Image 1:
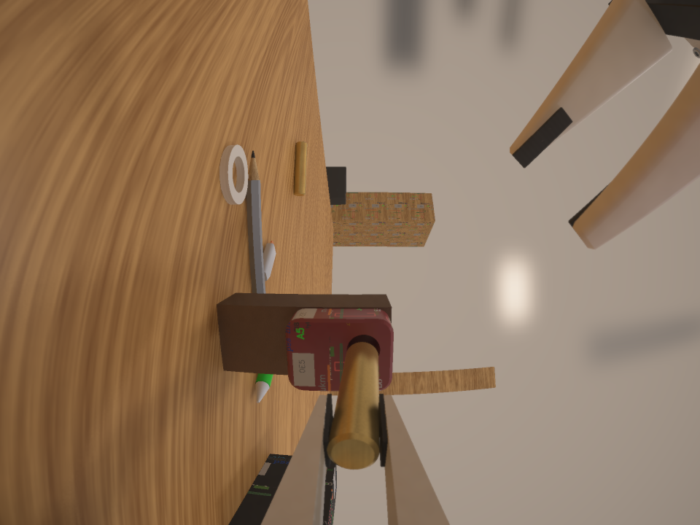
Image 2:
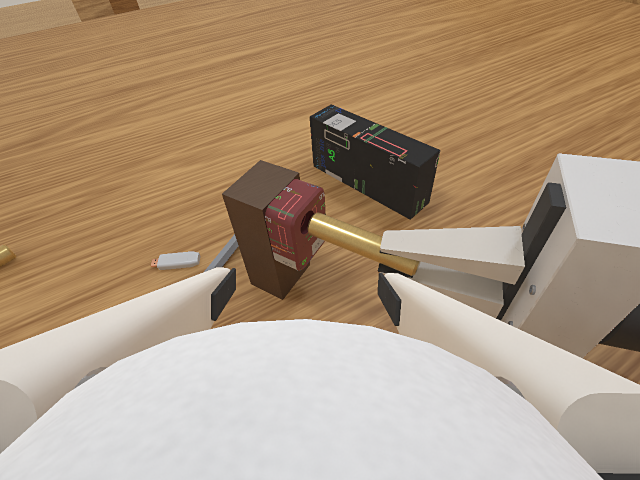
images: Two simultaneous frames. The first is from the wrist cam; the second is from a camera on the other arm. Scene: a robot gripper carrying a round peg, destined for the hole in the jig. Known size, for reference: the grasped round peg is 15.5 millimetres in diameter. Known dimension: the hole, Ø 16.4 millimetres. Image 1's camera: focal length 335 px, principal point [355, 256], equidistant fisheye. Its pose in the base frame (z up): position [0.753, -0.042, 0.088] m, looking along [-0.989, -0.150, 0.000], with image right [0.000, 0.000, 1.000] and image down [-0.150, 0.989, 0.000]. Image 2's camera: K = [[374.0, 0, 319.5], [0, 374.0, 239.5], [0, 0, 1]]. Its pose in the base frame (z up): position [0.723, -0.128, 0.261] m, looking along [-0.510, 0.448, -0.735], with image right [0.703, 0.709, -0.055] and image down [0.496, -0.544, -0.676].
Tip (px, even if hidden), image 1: [362, 355]
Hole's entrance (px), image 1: [363, 350]
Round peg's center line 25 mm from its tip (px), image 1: [359, 380]
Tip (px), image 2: [312, 222]
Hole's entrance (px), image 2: [307, 222]
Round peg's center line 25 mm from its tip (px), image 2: [347, 236]
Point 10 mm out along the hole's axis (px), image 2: [320, 227]
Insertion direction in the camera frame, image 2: [-0.86, -0.35, 0.38]
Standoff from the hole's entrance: 3 mm
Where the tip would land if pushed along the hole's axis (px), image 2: [308, 221]
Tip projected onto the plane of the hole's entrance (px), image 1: [362, 353]
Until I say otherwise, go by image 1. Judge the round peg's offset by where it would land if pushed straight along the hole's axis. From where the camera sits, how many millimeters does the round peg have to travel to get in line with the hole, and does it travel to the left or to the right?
1 mm, to the right
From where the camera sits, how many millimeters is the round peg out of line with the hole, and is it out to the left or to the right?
1 mm, to the left
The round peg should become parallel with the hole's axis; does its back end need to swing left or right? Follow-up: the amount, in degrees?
3 degrees right
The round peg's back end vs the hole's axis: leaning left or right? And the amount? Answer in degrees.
3 degrees left
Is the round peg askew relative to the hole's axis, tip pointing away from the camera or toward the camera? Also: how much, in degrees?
2 degrees toward
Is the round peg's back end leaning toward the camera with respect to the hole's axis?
No
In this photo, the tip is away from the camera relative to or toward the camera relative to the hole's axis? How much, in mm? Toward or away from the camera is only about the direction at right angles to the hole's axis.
2 mm away
